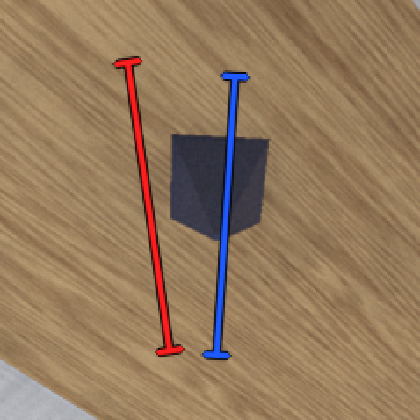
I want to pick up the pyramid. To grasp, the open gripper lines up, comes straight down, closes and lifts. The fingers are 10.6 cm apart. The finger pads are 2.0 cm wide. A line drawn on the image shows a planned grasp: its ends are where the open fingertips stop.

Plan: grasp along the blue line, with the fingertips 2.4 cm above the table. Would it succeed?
Yes
